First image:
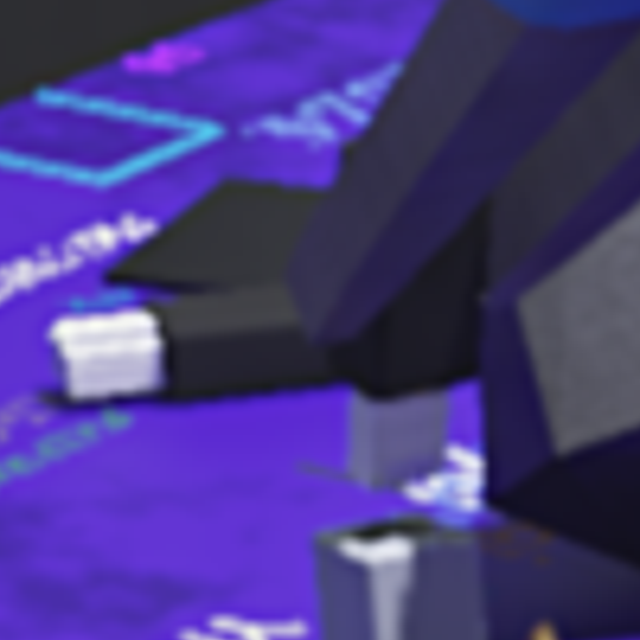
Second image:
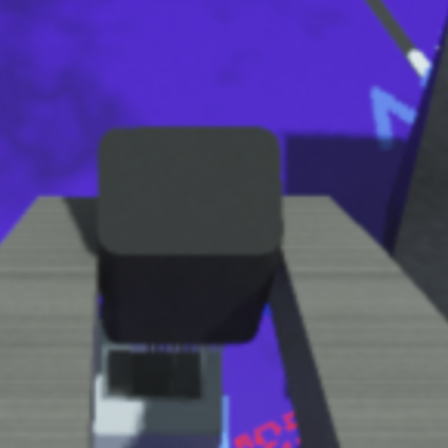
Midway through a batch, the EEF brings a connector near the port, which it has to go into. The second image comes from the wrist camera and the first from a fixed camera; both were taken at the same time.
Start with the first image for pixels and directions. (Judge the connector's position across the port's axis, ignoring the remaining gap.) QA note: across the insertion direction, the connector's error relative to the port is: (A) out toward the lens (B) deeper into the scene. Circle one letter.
B
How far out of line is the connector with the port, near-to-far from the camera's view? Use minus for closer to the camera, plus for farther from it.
+3.7 mm
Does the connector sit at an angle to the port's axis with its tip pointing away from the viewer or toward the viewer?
away
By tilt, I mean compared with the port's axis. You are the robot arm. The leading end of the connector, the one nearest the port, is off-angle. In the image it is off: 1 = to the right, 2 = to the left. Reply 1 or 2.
2
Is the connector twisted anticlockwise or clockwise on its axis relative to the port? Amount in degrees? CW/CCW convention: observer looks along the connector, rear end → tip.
anticlockwise, 2 degrees
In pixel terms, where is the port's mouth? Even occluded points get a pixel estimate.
[393, 532]
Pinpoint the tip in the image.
[396, 474]
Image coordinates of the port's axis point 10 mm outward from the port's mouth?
[387, 460]
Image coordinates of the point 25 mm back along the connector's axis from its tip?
[406, 305]
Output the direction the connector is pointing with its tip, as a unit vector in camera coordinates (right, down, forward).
[-0.12, 0.77, 0.63]
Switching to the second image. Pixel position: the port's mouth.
[153, 373]
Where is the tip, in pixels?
[176, 326]
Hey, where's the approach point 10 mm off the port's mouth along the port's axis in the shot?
[155, 332]
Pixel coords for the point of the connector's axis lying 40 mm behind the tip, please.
[187, 215]
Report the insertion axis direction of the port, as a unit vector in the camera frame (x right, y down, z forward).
[0.00, 0.59, 0.81]
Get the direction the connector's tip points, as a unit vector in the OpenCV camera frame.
[0.01, 0.34, 0.94]
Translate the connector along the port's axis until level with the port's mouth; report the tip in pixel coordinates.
[174, 355]
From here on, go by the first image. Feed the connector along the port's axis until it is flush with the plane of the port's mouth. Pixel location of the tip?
[400, 524]
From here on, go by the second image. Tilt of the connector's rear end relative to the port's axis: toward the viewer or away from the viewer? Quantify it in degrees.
toward, 16 degrees
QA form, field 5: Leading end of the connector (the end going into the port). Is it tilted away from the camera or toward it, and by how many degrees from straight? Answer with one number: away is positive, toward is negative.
16°
